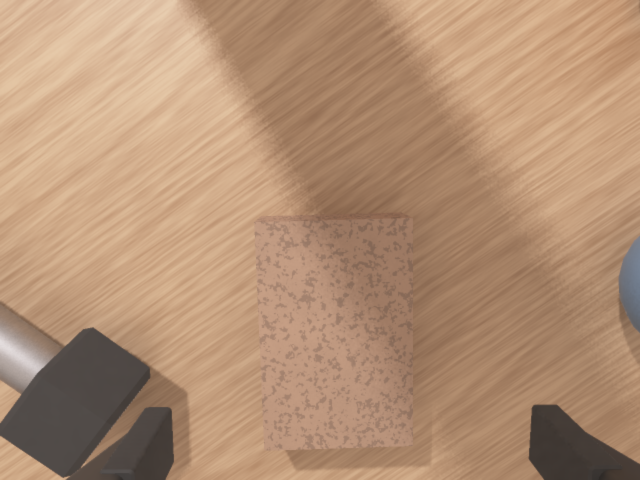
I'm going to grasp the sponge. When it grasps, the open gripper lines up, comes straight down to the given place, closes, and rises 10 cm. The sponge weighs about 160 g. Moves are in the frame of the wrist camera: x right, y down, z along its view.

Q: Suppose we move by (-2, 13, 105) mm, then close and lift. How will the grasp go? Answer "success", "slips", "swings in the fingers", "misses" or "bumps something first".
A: success
